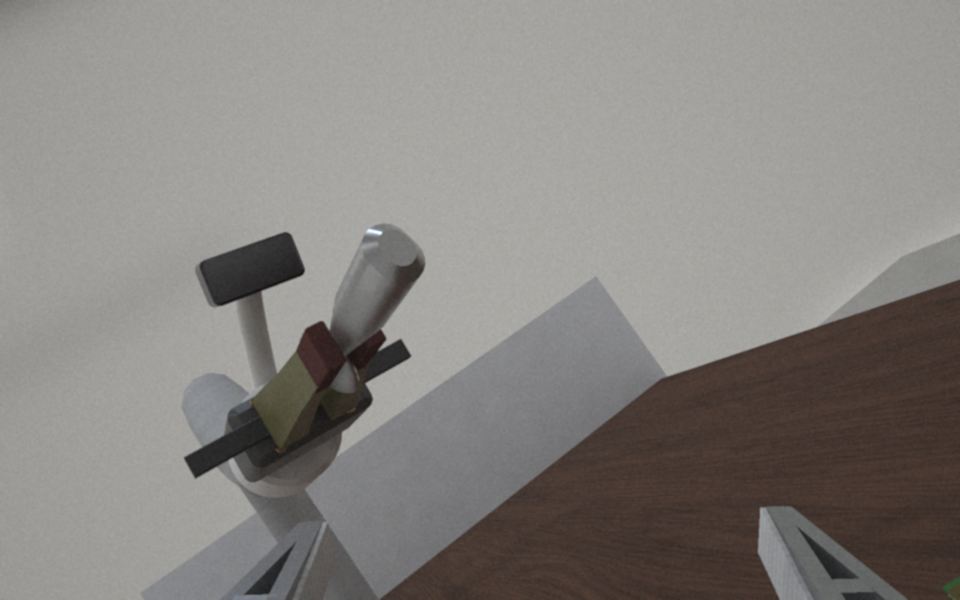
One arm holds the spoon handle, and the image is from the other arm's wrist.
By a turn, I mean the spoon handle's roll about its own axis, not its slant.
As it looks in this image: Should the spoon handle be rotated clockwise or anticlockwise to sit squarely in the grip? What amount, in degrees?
clockwise, 15°
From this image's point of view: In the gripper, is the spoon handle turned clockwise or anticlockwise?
anticlockwise
